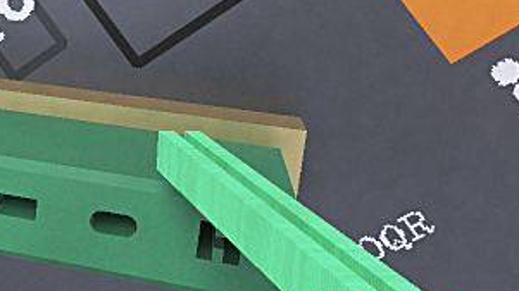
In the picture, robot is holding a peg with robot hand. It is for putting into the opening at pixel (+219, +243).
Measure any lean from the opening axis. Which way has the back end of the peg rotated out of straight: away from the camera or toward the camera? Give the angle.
Away from the camera, 2°
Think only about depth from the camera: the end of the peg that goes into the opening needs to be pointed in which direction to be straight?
Away from the camera
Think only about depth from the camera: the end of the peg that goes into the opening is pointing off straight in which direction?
Toward the camera
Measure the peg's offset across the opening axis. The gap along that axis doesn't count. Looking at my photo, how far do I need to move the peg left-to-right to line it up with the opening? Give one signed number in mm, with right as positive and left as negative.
+8 mm
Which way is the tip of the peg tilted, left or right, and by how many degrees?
Left, 20 degrees
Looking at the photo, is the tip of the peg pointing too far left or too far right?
It's pointing too far left.
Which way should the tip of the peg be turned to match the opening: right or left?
Right
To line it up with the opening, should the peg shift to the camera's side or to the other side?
the other side
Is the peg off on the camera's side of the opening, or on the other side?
the camera's side
